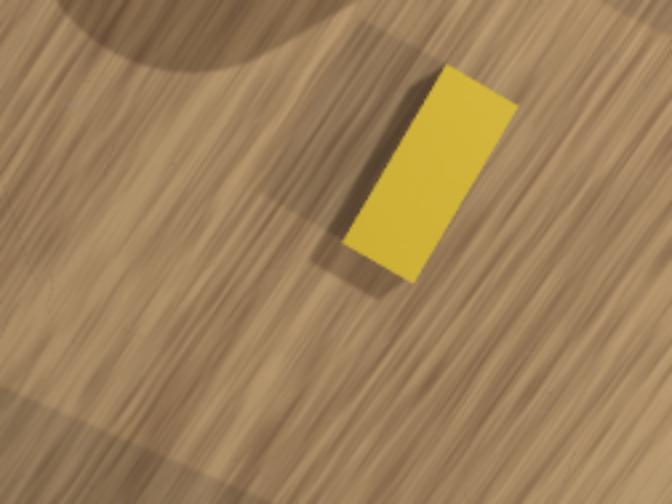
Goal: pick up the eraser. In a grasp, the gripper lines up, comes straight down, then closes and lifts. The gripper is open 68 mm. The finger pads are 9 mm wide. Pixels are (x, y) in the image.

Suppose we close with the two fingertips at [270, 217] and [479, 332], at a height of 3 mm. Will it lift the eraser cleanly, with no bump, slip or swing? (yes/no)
no
